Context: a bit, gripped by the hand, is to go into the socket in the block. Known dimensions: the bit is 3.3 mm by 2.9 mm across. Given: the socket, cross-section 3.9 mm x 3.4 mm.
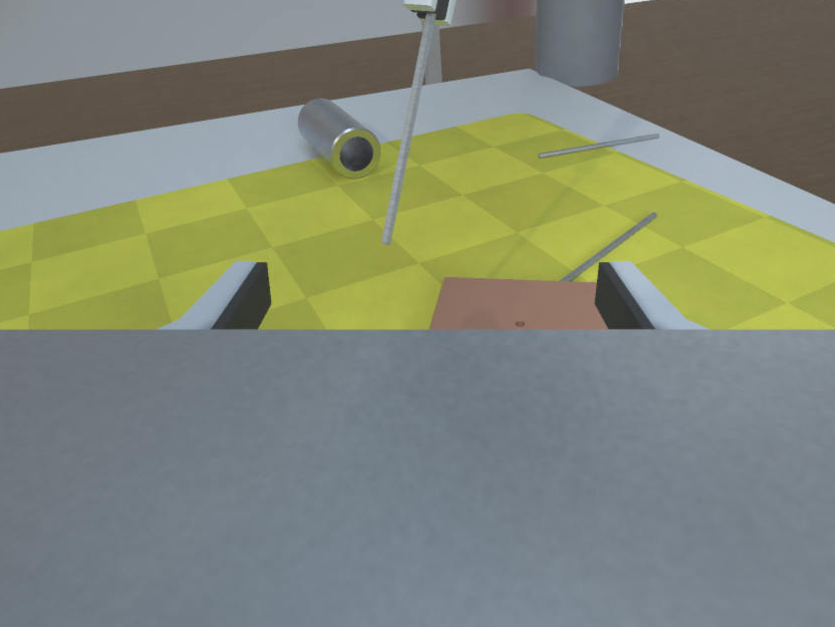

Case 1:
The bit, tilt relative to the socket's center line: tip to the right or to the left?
Left
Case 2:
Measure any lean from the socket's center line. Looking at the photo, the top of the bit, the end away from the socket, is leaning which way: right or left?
right
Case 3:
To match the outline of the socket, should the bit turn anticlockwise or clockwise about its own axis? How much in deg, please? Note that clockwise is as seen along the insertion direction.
Unclear from this view: somewhere between 21° clockwise and 21° anticlockwise. A closer look or another angle would help.
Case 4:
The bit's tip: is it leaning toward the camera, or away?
toward
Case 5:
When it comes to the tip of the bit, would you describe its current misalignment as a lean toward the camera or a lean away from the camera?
Toward
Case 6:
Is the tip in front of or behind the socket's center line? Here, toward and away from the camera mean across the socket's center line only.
In front
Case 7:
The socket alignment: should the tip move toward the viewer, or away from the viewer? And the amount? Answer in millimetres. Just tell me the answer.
10.9 mm away
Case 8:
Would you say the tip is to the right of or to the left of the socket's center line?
Left
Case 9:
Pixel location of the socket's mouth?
[519, 323]
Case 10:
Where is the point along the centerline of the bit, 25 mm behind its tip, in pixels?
[401, 163]
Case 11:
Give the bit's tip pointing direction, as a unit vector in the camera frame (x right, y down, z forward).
[-0.20, 0.98, 0.09]
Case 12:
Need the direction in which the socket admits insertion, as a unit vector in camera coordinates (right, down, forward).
[0.06, 0.85, 0.53]
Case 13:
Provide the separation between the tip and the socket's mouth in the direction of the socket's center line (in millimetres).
40.4
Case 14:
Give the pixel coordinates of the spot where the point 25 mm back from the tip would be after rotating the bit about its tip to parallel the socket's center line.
[377, 167]
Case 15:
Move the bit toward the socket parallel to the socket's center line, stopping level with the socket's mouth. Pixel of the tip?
[397, 348]
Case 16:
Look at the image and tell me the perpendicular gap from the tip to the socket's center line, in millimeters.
44.3
